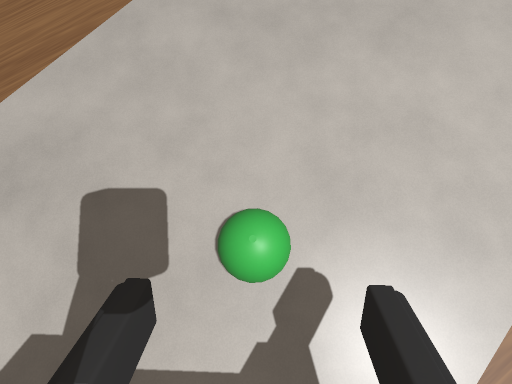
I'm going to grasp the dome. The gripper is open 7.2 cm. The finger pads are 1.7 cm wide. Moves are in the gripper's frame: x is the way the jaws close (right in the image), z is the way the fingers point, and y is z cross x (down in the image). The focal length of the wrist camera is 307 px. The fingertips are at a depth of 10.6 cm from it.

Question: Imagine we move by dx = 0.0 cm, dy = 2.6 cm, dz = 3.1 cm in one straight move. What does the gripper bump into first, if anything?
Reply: The table

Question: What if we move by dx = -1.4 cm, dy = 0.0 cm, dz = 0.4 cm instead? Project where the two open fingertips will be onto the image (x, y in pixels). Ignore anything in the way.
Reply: (121, 291) and (320, 297)

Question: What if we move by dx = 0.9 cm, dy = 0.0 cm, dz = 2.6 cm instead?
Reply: (195, 258) and (366, 263)
